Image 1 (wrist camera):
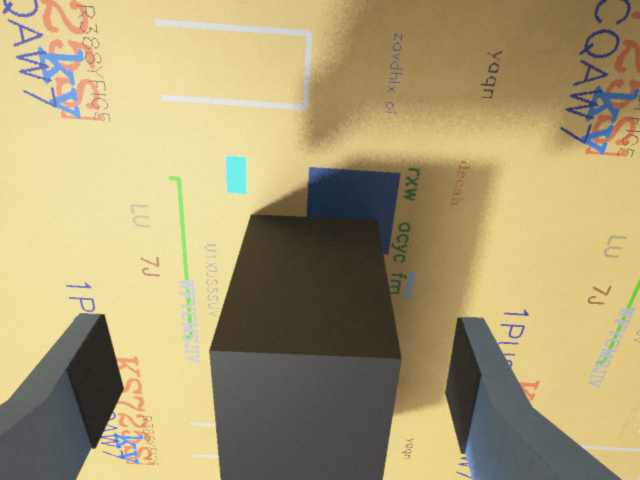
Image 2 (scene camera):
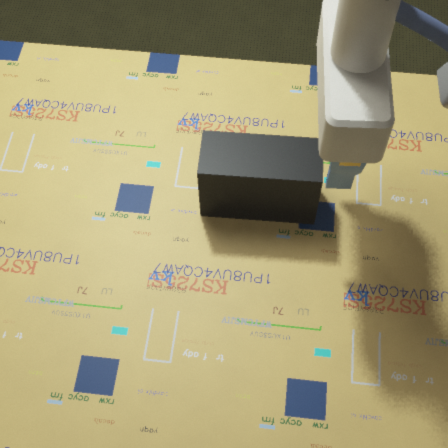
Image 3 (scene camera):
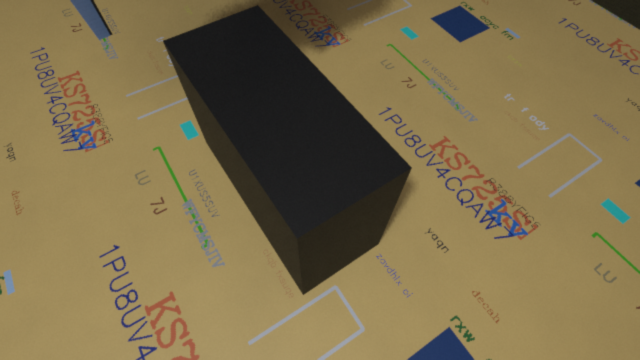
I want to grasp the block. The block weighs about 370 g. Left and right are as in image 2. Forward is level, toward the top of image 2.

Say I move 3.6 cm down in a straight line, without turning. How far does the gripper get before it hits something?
All the way
